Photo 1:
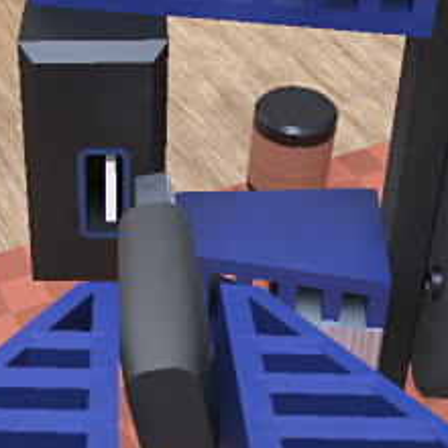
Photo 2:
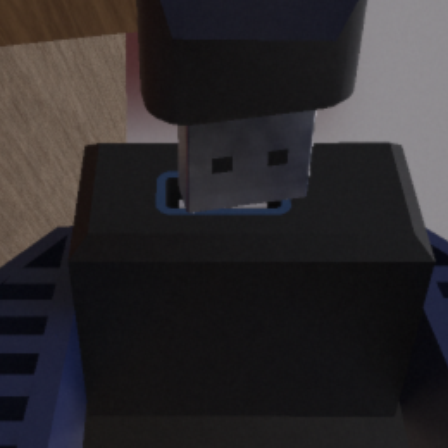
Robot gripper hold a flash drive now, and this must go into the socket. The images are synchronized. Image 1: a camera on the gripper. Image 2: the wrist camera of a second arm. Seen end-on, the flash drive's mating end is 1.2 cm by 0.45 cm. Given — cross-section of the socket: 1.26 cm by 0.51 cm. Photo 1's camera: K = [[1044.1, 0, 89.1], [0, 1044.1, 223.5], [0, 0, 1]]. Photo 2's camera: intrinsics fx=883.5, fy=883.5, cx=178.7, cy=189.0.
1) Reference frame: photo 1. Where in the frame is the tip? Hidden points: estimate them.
(160, 211)
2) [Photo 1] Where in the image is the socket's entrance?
(104, 194)
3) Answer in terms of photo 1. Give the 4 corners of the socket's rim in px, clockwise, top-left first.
(84, 154), (122, 154), (123, 232), (86, 232)
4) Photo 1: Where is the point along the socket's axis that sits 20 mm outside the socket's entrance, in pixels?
(101, 281)
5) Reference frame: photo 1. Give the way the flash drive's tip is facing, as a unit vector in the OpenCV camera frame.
[0.03, -0.55, 0.83]
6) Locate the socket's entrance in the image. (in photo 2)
(222, 192)
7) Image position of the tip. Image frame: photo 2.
(242, 191)
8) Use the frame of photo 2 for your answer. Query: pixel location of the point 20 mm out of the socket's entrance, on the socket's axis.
(227, 35)
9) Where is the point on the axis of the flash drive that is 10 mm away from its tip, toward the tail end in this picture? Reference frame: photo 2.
(246, 109)
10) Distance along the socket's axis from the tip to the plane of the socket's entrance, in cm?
0.7 cm
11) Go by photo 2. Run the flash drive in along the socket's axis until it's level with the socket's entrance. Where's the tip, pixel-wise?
(239, 240)
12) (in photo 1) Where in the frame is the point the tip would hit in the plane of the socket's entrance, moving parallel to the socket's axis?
(158, 184)
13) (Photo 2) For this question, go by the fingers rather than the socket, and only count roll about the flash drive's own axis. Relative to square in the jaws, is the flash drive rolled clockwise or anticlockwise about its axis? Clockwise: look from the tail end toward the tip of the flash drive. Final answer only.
anticlockwise
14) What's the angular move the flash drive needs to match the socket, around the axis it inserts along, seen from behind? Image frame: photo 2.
11 degrees clockwise
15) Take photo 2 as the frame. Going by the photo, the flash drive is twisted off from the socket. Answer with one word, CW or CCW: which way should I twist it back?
CW
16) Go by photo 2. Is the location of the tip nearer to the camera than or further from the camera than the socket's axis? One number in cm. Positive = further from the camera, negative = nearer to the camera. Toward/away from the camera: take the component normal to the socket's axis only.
-0.7
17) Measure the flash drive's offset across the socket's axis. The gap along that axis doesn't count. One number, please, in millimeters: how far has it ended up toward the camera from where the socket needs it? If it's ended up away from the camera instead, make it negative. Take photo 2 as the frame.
+7 mm
